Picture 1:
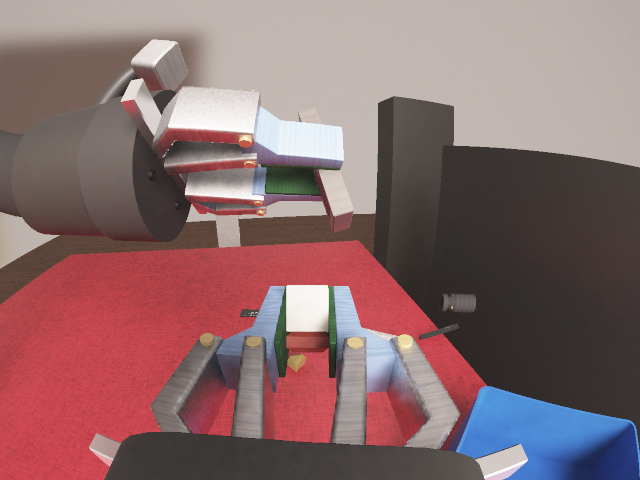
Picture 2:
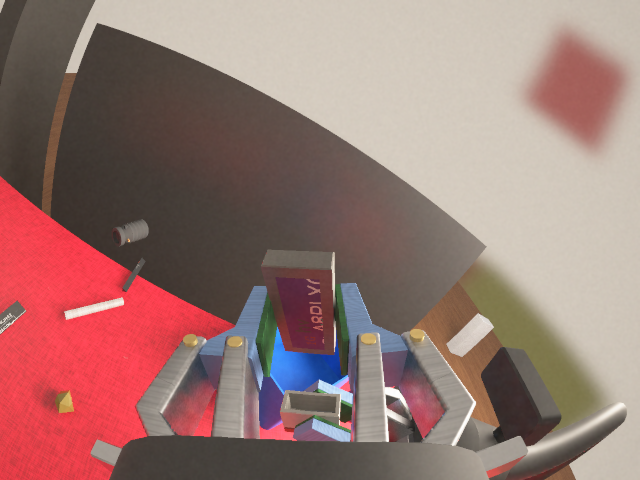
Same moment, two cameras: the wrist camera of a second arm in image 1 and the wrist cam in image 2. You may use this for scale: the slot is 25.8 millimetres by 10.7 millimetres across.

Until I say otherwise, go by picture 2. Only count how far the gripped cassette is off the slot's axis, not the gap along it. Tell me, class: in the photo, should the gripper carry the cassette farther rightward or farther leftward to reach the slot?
It should carry it farther leftward.
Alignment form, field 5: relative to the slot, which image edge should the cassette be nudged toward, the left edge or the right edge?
Left edge
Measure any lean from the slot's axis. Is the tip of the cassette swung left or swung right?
It's swung right.
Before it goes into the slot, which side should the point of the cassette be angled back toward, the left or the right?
It should be angled back toward the left.
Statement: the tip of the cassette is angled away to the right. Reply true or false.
true
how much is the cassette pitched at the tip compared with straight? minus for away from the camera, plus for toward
-16°
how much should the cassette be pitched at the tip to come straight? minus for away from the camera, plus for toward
+16°
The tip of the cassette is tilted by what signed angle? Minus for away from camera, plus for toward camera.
-16°
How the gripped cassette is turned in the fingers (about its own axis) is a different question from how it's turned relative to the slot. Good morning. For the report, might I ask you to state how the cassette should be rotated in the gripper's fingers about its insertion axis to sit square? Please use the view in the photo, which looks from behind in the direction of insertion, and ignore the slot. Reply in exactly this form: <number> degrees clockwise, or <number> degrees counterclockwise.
8 degrees counterclockwise
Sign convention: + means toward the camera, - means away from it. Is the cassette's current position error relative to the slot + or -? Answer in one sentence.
The error is -.
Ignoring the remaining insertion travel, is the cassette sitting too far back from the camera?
Yes.
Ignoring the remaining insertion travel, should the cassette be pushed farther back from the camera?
No.
